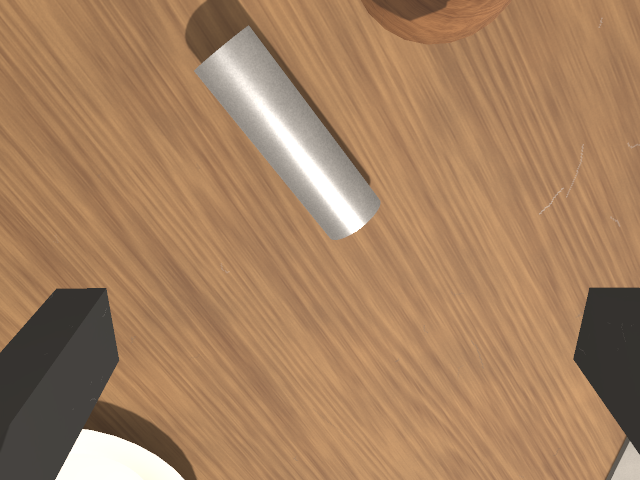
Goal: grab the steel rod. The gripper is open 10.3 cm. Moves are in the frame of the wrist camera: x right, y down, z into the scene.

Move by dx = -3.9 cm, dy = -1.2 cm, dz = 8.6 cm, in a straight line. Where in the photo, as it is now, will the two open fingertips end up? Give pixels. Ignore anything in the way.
[94, 257] and [368, 257]

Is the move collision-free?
Yes

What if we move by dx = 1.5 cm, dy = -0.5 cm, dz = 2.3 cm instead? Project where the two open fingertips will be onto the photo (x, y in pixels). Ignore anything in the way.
[204, 291] and [597, 290]

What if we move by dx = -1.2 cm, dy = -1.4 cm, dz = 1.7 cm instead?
[92, 259] and [502, 259]
